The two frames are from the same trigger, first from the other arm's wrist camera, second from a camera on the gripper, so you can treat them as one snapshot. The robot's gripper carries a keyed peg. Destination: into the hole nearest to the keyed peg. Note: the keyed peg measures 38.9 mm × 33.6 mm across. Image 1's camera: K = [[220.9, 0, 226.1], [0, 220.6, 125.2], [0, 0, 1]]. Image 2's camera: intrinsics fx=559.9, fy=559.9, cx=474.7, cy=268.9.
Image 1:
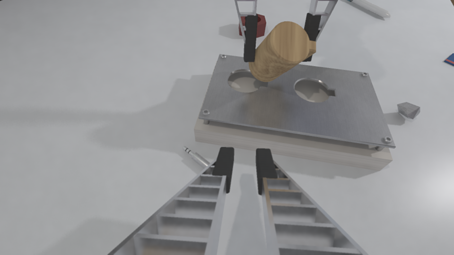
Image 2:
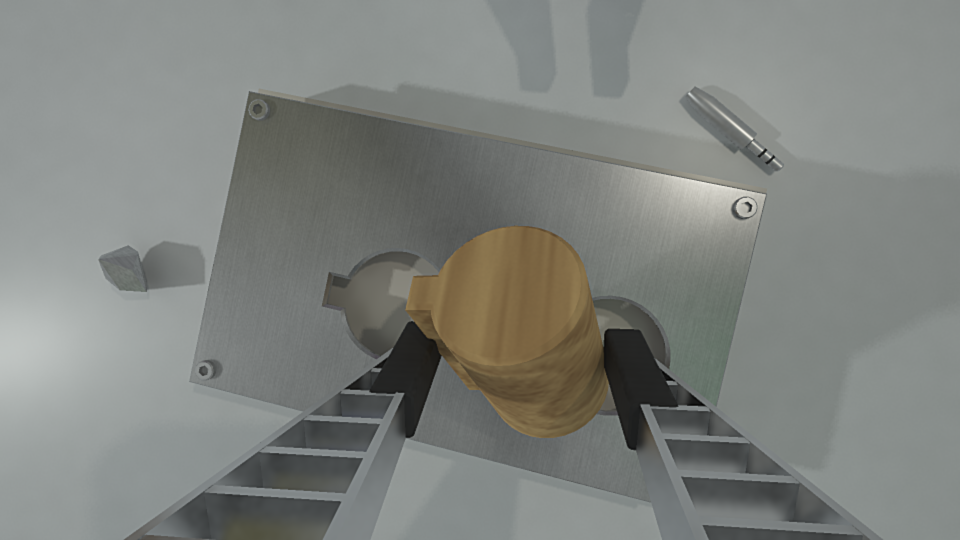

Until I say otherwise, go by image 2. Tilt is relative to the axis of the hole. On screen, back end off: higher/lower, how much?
Higher, 32°

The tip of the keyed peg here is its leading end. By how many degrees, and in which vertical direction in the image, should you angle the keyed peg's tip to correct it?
32° up

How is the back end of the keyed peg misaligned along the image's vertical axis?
Tilted up

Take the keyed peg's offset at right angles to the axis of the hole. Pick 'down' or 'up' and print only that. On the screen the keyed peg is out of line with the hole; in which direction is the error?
down

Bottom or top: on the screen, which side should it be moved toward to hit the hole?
top

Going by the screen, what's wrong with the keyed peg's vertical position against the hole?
It's low

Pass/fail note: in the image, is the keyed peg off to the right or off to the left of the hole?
Off to the left

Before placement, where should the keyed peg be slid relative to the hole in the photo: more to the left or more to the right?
It should be slid more to the right.

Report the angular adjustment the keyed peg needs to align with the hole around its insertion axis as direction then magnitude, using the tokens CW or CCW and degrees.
CW 11

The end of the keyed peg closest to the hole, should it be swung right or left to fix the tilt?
It should be swung left.

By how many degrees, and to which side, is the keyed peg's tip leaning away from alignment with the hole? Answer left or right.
11 degrees, right
